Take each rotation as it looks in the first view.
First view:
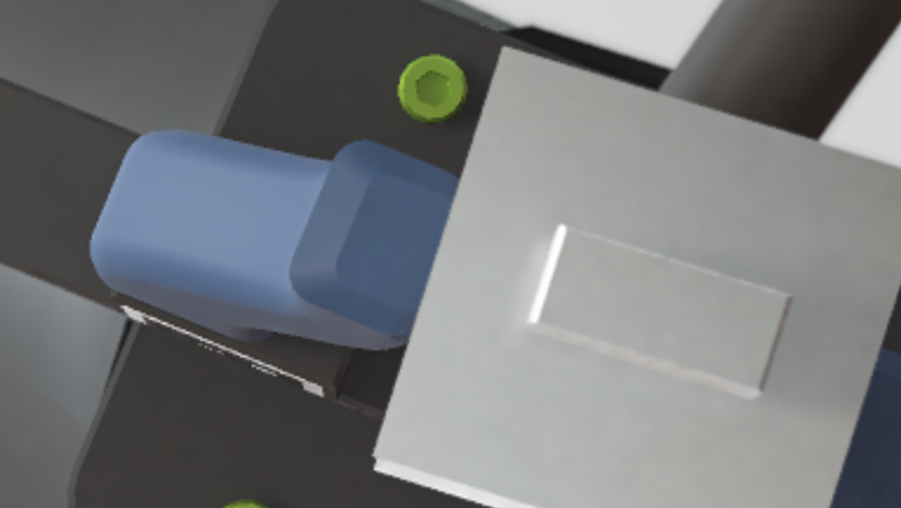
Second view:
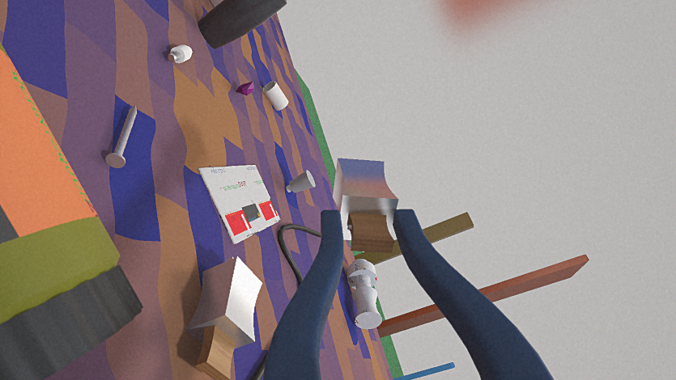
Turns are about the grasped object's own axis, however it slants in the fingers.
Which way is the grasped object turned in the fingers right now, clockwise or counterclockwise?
Counterclockwise
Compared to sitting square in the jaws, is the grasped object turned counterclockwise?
Yes
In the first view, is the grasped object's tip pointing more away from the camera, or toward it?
Toward
